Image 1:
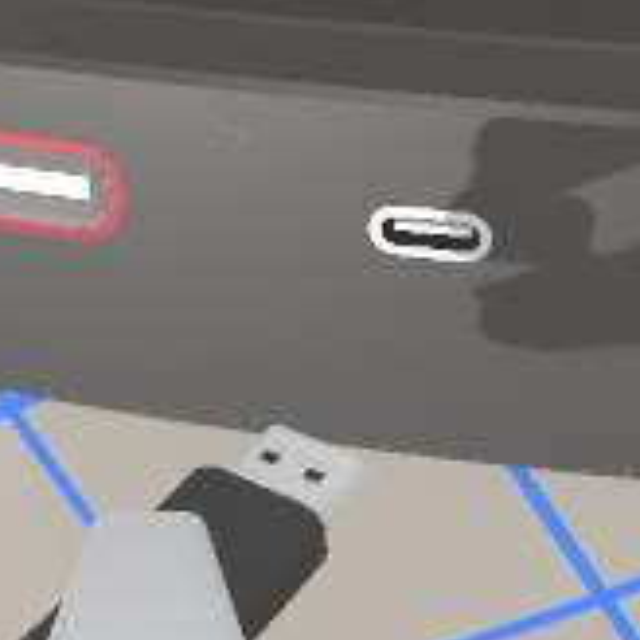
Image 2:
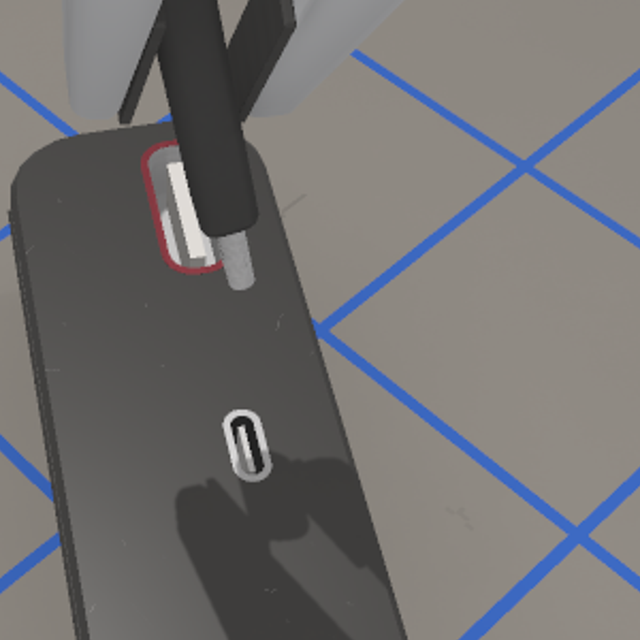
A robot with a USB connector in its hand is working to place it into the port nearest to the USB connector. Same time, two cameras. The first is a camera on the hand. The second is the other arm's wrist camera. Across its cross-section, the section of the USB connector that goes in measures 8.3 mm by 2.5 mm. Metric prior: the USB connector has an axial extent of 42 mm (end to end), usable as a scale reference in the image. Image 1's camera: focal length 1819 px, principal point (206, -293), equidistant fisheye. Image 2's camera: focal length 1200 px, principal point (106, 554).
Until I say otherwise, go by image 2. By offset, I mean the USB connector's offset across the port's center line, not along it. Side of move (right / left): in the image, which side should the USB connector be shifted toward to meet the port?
Right
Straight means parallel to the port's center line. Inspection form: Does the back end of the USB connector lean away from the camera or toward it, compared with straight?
The back end leans 16° away from the camera.
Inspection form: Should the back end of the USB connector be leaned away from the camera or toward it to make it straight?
The back end should be leaned 16° toward the camera.
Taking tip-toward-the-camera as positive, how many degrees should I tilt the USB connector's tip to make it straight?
-16 degrees
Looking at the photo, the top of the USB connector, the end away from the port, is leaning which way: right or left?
left
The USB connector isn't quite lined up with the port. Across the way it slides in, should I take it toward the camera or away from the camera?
toward
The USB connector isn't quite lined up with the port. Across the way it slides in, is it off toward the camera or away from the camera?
away
